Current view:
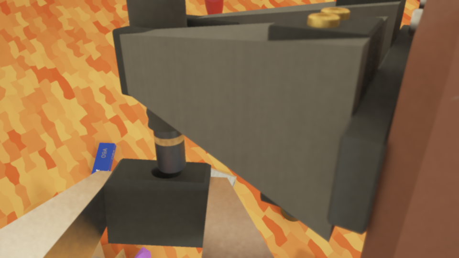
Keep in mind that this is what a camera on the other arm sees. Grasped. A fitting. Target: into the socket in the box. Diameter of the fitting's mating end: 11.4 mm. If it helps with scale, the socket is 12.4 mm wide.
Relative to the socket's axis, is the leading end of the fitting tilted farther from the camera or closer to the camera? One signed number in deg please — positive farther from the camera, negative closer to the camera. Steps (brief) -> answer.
If it were straight, the fitting would be seen about 63° from end-on
It's seen about 57° from end-on
Its back end leans 63 - 57 = 6° closer to the camera, so its leading end points farther from the camera
Answer: 6

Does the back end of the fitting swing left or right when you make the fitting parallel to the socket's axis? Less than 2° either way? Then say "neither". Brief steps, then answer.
Leading end at [171, 165]
50 mm back along its center line: [159, 39]
If it were straight, that would be at [172, 37]
The difference has a component of 12.2 px left
At about 2.99 px/mm, that's 12.2 / 2.99 = 4.1 mm
Its back end leans asin(4.1 / 50) = 5° that way, so its leading end points right
Answer: right
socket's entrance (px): [166, 170]
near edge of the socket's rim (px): [166, 178]
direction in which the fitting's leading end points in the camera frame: [0.00, 0.89, 0.46]
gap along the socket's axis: 3.6 mm
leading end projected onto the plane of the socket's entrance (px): [171, 173]
